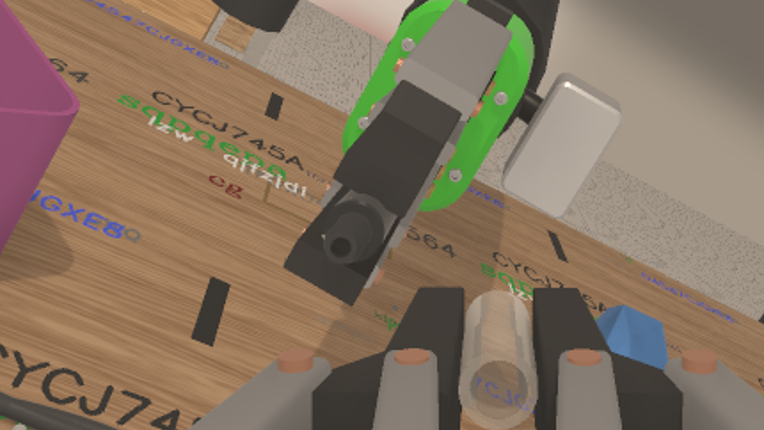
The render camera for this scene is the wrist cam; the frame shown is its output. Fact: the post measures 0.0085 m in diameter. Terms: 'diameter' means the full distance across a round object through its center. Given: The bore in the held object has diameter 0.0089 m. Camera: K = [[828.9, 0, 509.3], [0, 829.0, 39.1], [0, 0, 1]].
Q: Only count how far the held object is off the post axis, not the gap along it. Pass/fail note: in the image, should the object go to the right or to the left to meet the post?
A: To the left
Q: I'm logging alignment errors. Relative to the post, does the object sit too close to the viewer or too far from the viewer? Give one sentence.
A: It sits too far from the viewer.
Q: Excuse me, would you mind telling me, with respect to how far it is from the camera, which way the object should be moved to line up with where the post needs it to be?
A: Nearer the camera
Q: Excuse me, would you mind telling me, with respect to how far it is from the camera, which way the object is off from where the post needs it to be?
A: Too far from the camera
